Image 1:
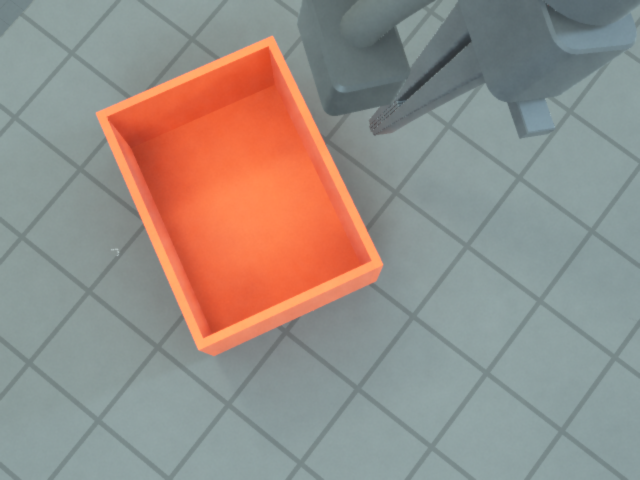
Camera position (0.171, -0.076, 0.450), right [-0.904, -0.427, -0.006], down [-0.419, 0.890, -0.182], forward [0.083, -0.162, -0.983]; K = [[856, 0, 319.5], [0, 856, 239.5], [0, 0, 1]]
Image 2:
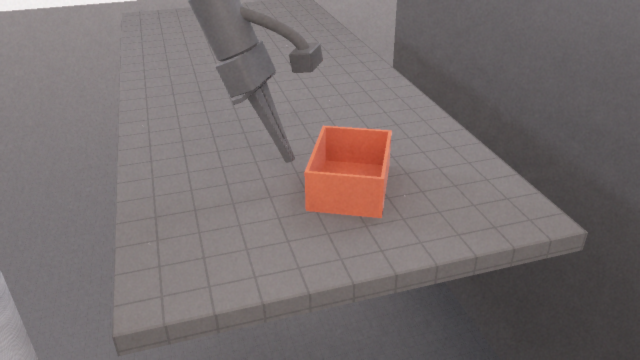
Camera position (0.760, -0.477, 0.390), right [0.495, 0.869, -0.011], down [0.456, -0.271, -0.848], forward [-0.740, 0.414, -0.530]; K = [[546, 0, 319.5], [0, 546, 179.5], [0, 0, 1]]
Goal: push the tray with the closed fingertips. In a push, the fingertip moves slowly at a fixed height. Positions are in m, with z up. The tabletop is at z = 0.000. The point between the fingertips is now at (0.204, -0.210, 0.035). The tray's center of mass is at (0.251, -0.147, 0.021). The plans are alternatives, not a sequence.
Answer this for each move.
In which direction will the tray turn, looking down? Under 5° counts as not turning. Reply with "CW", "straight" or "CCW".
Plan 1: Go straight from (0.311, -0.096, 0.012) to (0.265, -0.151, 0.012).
CW
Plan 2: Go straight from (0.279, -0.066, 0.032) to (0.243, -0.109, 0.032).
CCW
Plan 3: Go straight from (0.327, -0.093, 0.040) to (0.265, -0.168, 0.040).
CW
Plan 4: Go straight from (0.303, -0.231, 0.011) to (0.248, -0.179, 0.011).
CW
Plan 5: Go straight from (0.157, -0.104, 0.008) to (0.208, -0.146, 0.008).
CCW
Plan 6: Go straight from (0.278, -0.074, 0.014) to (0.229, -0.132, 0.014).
CCW
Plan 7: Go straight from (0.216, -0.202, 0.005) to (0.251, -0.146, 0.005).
straight
